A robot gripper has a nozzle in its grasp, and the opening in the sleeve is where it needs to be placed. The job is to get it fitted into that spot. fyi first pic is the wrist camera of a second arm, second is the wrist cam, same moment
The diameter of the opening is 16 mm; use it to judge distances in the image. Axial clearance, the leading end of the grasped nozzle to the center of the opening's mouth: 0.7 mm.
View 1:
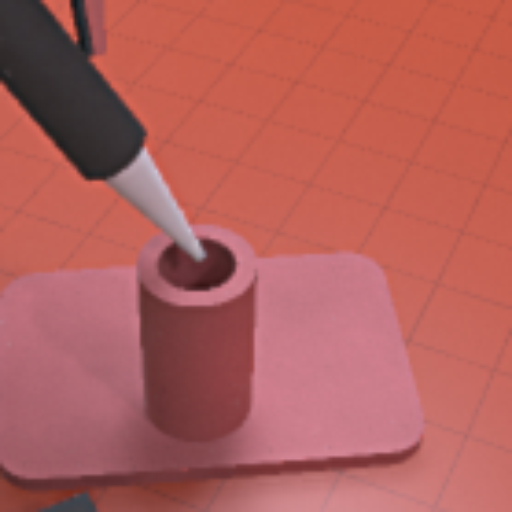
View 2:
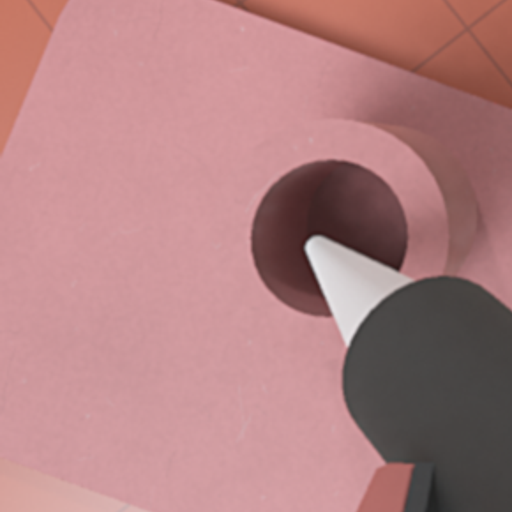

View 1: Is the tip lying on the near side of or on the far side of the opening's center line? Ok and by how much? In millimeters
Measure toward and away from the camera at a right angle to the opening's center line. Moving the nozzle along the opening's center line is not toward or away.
far side, 1 mm
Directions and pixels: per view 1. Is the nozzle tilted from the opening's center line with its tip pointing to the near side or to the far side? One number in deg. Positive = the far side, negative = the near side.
-2
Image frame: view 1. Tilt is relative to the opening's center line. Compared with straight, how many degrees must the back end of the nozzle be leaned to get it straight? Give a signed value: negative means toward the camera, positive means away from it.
-2°
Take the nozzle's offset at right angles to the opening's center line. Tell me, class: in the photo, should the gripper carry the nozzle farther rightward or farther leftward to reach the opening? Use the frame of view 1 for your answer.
It should carry it farther leftward.
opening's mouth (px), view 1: [196, 263]
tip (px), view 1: [200, 256]
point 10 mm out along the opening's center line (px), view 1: [196, 226]
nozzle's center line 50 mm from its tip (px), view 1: [52, 78]
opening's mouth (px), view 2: [329, 237]
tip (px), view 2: [316, 246]
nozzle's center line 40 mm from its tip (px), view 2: [475, 410]
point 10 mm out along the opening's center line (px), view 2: [310, 244]
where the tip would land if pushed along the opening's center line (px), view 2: [318, 246]
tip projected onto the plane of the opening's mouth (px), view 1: [200, 259]
